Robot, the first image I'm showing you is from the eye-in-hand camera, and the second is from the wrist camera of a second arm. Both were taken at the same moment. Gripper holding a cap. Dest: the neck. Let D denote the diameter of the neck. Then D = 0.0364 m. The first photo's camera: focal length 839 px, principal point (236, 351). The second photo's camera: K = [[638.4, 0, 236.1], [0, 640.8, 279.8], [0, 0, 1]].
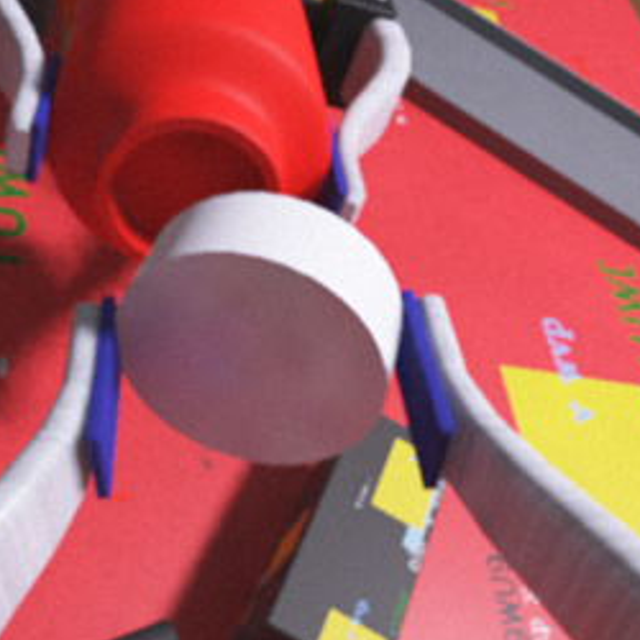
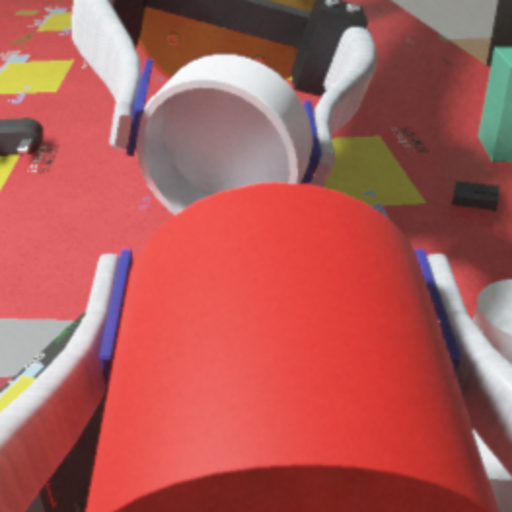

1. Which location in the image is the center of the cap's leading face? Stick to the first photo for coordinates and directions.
(270, 306)
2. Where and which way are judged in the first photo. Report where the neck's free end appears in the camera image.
(189, 202)
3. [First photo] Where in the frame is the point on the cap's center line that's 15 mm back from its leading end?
(246, 367)
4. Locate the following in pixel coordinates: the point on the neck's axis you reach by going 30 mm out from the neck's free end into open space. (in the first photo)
(188, 306)
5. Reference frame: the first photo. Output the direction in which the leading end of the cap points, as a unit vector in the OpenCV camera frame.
[0.27, -0.65, 0.71]
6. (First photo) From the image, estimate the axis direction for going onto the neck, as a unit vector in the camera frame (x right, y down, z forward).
[-0.04, -0.69, 0.72]
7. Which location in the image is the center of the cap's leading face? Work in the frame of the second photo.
(214, 162)
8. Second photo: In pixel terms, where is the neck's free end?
(271, 251)
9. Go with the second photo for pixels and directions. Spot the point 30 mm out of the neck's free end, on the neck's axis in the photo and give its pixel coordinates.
(266, 174)
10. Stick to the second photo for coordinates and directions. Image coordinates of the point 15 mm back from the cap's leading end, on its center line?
(232, 136)
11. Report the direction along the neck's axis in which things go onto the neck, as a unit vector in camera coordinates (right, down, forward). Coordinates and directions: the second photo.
[0.00, 0.68, -0.74]
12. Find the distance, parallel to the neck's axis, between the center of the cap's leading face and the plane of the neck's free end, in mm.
30.0 mm
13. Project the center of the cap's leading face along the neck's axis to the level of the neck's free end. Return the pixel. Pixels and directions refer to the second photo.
(210, 240)
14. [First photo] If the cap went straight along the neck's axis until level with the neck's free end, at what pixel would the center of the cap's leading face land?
(259, 202)
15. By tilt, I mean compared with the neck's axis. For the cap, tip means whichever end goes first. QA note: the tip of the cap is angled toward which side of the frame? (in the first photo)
Right
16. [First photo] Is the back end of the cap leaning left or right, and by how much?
Left, 18°
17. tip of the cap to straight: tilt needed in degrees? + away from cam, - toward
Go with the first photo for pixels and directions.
-2°
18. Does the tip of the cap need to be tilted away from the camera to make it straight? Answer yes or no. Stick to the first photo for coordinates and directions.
no
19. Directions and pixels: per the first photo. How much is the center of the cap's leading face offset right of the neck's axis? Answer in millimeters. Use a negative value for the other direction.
13.2
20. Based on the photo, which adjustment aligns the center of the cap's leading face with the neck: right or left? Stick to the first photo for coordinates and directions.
Left
